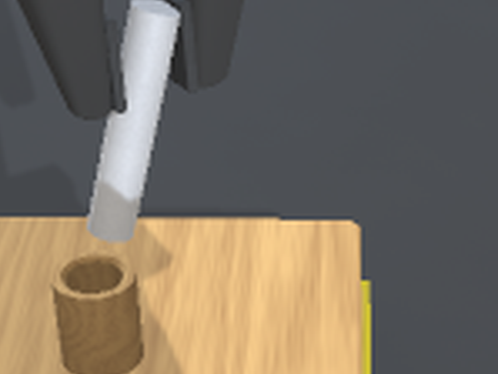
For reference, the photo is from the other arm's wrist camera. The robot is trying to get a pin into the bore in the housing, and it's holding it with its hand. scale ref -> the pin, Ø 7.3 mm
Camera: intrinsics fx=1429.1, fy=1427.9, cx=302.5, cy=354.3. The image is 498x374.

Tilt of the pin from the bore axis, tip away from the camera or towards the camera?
Towards

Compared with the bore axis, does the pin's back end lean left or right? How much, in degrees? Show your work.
Tip at [109, 231]
30 mm back along its center line: [147, 49]
If it were straight, that would be at [92, 55]
The difference has a component of 56.2 px right
At about 6.96 px/mm, that's 56.2 / 6.96 = 8.1 mm
Its back end leans asin(8.1 / 30) = 16° that way, so its tip points left
Final answer: 16° right

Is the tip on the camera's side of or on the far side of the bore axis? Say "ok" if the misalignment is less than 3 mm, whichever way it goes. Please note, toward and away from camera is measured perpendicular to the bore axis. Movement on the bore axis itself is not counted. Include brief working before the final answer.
Tip at [109, 231], bore at [93, 274]
Gap along the axis ≈ 11.3 mm
Pushed straight in, it lands at [115, 290]
Its miss has a component of 18.2 px towards the camera
Scale that way ≈ 3.54 px/mm
Offset = 18.2 / 3.54 = 5.1 mm
Final answer: Camera's side
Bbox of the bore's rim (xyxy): [64, 257, 123, 291]
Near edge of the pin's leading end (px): [111, 242]
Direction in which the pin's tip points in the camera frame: [-0.25, 0.85, 0.47]
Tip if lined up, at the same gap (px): [87, 215]
